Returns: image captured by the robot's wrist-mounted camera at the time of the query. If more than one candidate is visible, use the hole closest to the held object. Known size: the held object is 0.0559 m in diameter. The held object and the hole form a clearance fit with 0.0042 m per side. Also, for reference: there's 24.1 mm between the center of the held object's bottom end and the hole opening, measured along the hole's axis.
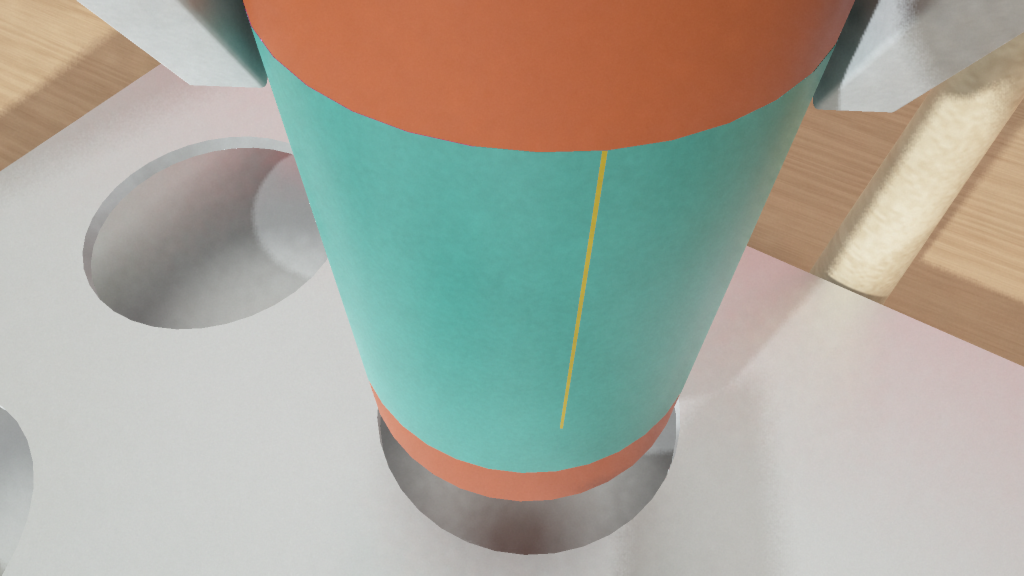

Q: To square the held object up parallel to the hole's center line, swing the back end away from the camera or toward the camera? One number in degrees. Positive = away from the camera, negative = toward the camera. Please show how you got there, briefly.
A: If it were straight, the held object would be seen about 30° from end-on
It's seen about 30° from end-on
Its back end leans 30 - 30 = 0°
Answer: 0
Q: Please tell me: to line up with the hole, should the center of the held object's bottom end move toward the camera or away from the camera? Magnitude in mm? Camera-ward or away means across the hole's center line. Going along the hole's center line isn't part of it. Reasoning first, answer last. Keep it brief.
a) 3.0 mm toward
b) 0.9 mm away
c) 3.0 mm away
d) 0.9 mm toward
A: Leading end at x=524, y=353, hole at x=528, y=399
Gap along the axis ≈ 24.1 mm
Pushed straight in, it lands at x=522, y=411
Its miss has a component of 12.9 px toward the camera
Scale that way ≈ 4.28 px/mm
Offset = 12.9 / 4.28 = 3.0 mm
Answer: c
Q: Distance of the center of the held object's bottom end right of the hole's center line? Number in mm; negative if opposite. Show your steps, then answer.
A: Leading end at x=524, y=353, hole at x=528, y=399
Gap along the axis ≈ 24.1 mm
Pushed straight in, it lands at x=522, y=411
Its miss has a component of 5.6 px left
Scale that way ≈ 4.71 px/mm
Offset = 5.6 / 4.71 = 1.2 mm
Answer: -1.2
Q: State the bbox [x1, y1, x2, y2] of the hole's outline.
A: [377, 279, 680, 553]
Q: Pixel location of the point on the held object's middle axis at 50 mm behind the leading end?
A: x=534, y=150
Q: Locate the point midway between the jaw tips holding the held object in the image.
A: x=540, y=11
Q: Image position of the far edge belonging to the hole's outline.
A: x=533, y=278
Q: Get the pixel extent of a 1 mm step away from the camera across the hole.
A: 4.2
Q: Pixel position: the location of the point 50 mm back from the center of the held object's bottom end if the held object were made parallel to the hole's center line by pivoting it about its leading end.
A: x=532, y=150
